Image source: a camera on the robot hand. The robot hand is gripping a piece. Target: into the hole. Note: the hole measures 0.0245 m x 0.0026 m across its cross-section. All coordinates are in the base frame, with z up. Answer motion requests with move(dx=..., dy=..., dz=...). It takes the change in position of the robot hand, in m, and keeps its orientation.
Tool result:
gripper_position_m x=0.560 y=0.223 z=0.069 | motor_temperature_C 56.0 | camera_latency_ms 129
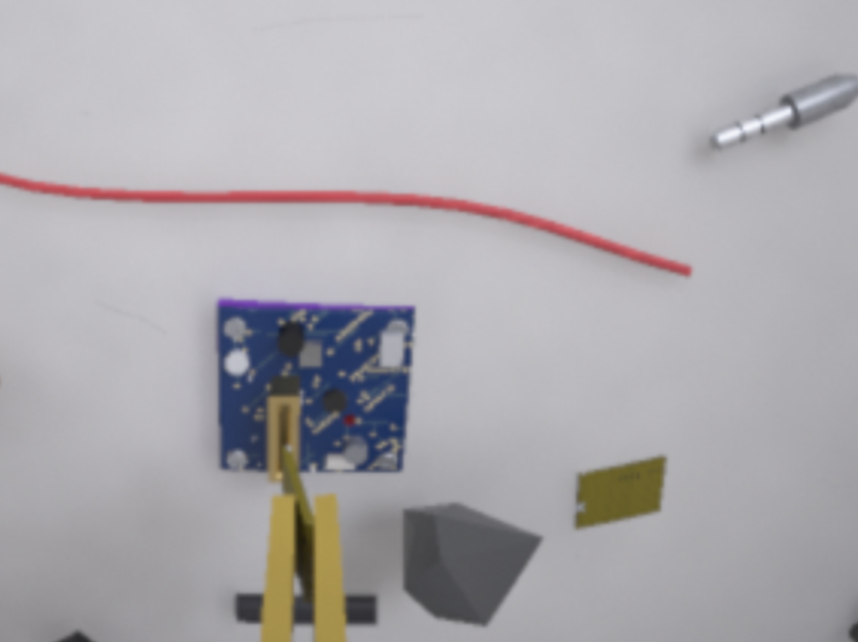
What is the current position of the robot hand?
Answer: x=0.560 y=0.223 z=0.069

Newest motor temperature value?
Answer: 56.0 C
